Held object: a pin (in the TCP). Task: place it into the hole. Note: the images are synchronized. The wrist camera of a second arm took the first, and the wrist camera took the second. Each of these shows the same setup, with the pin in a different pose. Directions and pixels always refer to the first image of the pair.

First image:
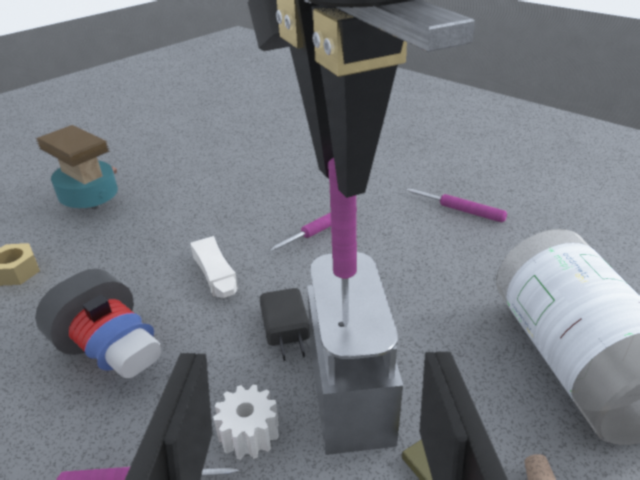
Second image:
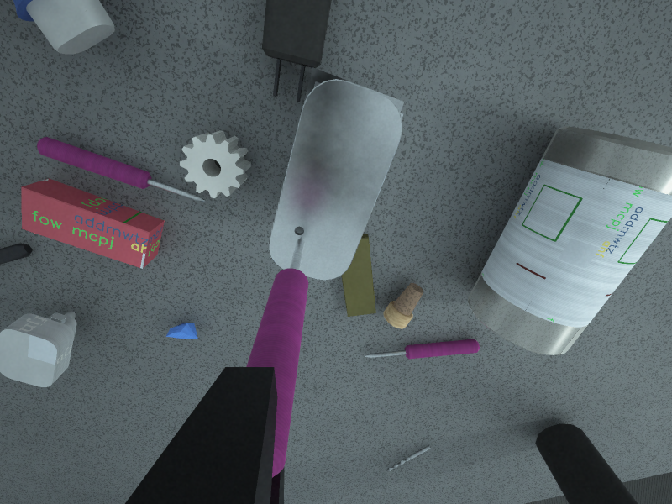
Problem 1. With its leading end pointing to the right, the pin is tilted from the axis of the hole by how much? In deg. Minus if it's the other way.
1
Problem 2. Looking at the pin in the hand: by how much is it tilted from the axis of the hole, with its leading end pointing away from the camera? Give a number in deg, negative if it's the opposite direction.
0
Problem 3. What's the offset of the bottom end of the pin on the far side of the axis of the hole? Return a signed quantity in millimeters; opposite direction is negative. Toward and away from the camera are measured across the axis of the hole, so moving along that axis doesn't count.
-2
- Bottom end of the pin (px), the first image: (346, 327)

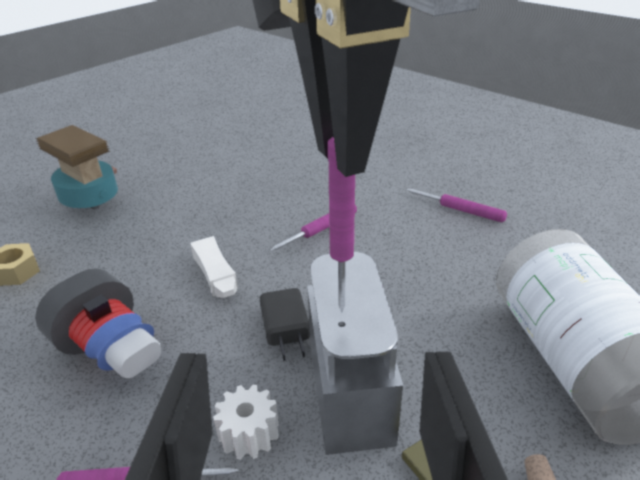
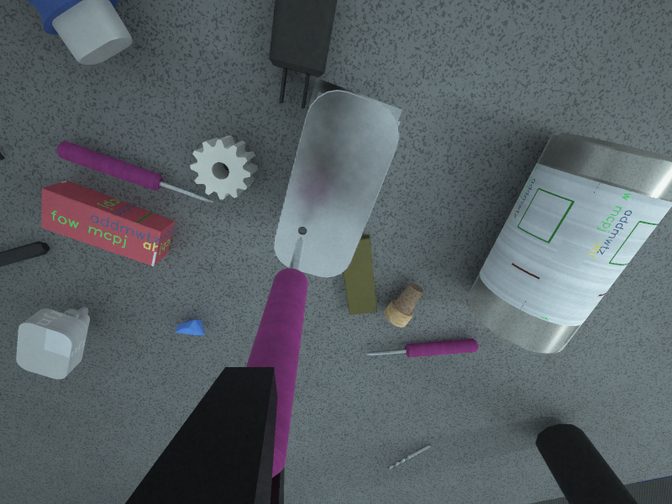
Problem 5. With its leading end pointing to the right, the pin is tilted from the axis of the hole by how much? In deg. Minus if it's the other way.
0
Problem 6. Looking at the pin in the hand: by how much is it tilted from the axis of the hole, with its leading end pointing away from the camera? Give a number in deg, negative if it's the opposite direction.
0
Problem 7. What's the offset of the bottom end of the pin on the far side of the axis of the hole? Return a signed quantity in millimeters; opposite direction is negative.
0
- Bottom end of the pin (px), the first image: (341, 312)

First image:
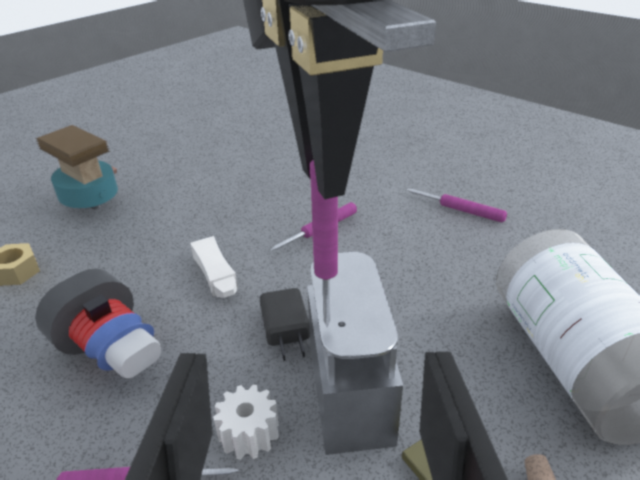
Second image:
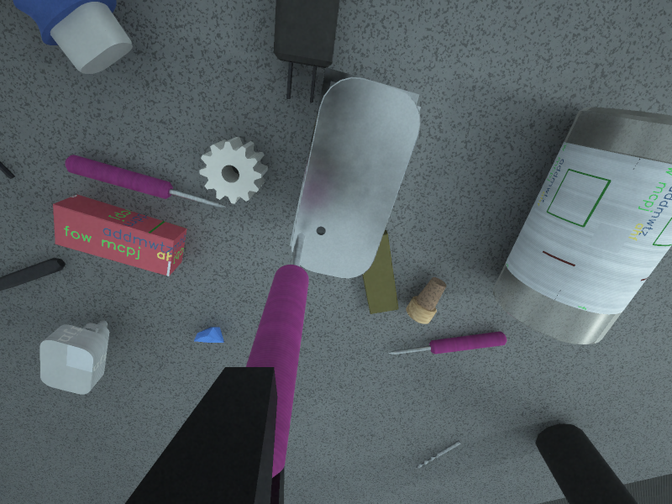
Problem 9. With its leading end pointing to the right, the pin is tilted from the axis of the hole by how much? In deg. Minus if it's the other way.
0
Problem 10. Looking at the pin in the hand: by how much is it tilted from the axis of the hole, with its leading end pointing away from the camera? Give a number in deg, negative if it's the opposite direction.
1
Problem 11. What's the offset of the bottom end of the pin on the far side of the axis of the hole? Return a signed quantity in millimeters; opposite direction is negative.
-3
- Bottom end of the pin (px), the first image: (327, 327)

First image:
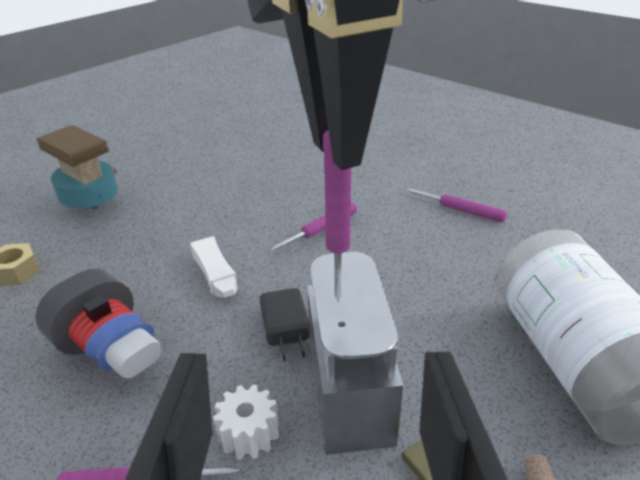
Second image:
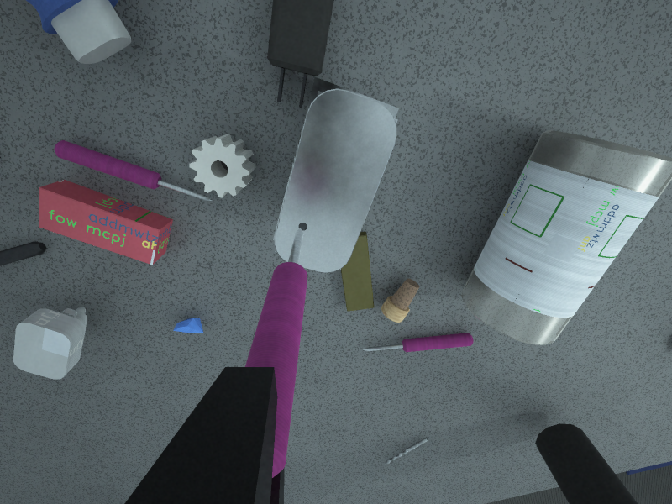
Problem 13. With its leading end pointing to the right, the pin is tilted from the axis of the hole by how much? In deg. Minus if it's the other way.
0
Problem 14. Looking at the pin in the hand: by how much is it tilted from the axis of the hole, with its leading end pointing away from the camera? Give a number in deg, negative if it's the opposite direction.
3
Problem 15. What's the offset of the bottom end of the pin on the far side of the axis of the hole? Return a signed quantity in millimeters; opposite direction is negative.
3
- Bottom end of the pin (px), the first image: (338, 302)
